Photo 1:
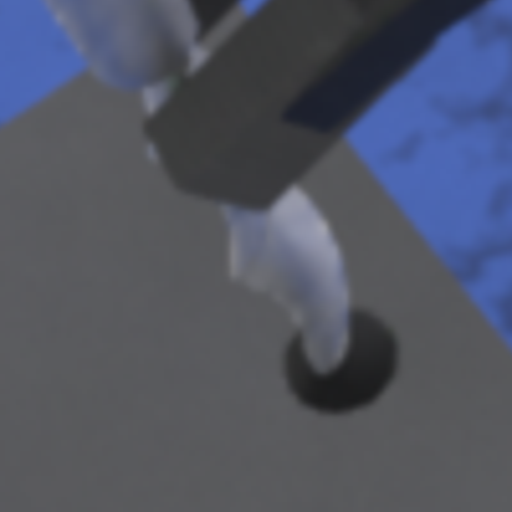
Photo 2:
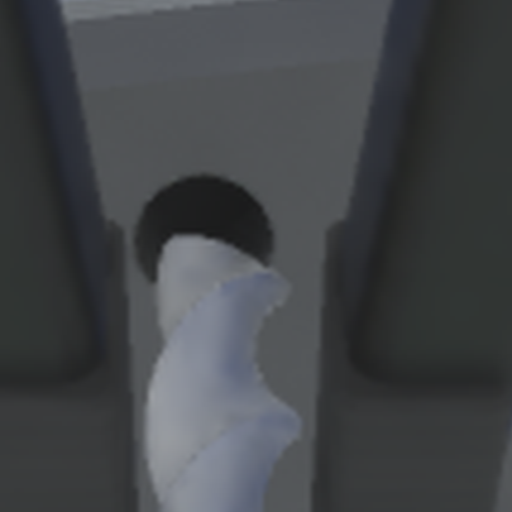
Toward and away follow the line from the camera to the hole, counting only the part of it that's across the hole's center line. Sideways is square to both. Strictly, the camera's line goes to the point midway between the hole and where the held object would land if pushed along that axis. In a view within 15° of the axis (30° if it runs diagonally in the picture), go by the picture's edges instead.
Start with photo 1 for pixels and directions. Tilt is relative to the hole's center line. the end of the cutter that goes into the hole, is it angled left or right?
right
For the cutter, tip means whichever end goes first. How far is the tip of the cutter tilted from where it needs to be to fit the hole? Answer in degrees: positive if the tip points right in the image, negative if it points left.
+3.4°
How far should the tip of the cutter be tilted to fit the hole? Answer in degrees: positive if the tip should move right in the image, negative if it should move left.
-3.4°
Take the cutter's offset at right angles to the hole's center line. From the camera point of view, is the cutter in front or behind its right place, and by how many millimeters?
In front, 1.8 mm
